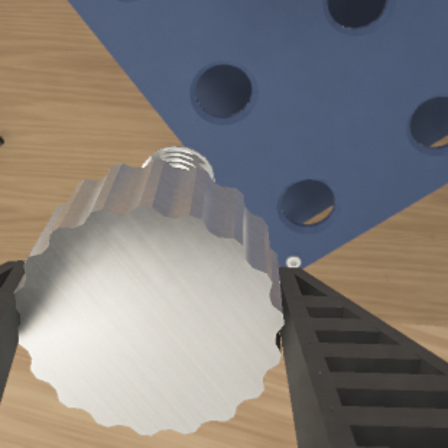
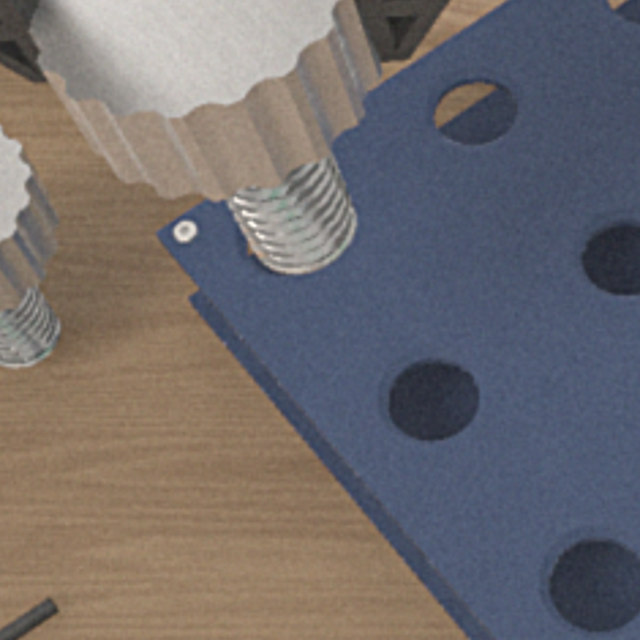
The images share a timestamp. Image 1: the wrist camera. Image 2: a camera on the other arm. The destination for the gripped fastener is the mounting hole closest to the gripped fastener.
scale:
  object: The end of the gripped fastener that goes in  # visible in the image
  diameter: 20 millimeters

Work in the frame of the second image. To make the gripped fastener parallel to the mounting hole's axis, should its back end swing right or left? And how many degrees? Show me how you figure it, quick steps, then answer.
Tip at [304, 230]
50 mm back along its center line: [213, 34]
If it were straight, that would be at [239, 35]
The difference has a component of 25.0 px left
At about 6.81 px/mm, that's 25.0 / 6.81 = 3.7 mm
Its back end leans asin(3.7 / 50) = 4° that way, so its tip points right
So: Right, 4 degrees

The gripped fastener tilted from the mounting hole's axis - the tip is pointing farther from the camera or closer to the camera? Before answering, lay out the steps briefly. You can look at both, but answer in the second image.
If it were straight, the gripped fastener would be seen about 36° from end-on
It's seen about 39° from end-on
Its back end leans 39 - 36 = 3° farther from the camera, so its tip points closer to the camera
So: Closer

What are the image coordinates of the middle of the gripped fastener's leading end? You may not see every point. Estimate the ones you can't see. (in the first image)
[178, 178]

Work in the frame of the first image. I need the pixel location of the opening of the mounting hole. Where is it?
[223, 93]

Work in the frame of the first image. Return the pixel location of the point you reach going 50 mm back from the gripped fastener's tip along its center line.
[153, 293]

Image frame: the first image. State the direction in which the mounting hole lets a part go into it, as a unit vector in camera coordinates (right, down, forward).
[0.02, -0.34, 0.94]

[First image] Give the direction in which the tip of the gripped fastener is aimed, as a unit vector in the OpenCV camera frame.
[0.10, -0.32, 0.94]

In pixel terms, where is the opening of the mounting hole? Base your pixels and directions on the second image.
[432, 394]

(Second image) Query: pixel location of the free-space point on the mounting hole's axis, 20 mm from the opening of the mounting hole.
[421, 349]

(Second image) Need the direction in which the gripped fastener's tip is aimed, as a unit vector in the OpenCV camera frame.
[0.15, 0.45, 0.88]

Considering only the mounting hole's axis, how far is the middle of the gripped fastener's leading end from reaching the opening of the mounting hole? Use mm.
66.7 mm

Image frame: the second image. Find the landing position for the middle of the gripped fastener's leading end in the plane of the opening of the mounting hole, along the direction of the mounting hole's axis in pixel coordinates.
[362, 403]

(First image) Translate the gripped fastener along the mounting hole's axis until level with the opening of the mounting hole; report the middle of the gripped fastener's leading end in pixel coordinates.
[180, 95]
